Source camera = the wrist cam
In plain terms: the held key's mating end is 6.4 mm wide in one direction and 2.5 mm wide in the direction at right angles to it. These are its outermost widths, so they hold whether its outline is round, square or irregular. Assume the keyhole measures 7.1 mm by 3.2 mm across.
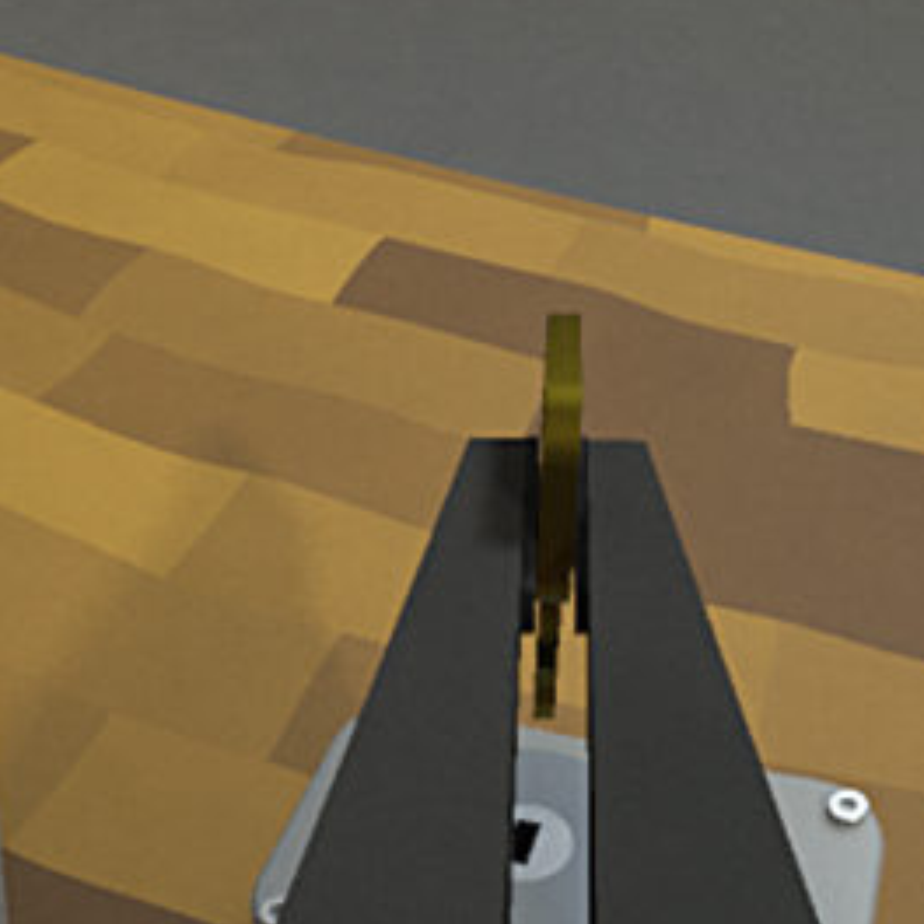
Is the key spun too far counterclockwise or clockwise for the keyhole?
Counterclockwise
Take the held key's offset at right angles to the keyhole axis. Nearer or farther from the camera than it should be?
farther
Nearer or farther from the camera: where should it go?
nearer
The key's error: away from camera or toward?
Away from the camera.
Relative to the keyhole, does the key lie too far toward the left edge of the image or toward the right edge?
It lies too far toward the right edge.
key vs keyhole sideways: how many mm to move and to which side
2.4 mm, left
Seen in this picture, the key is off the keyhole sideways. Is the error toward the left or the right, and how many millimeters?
Toward the right, 2.4 mm
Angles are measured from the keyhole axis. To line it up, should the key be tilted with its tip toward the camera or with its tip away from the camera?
Tilt it 5° with its tip away from the camera.
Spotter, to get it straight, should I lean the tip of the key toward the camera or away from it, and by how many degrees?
Away from the camera, 5°
